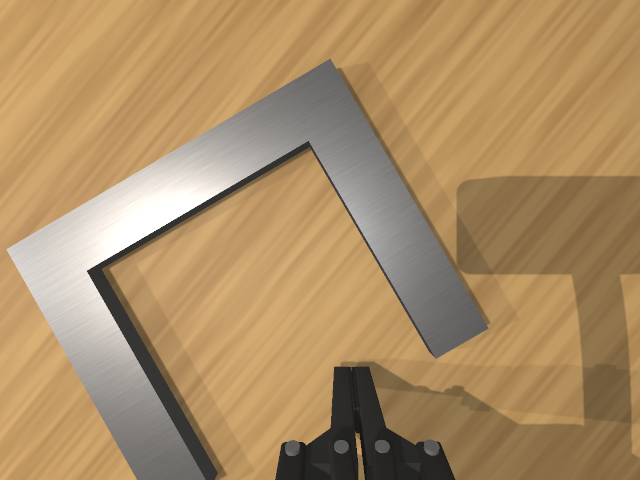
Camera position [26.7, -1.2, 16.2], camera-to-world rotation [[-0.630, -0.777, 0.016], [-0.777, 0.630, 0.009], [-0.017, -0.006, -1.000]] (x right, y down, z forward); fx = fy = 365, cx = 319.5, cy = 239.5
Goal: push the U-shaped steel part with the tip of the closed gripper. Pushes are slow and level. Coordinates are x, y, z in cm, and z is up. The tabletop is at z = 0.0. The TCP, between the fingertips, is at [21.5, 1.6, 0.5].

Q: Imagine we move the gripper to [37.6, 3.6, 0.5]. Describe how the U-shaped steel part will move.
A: It slides along with almost no turn.
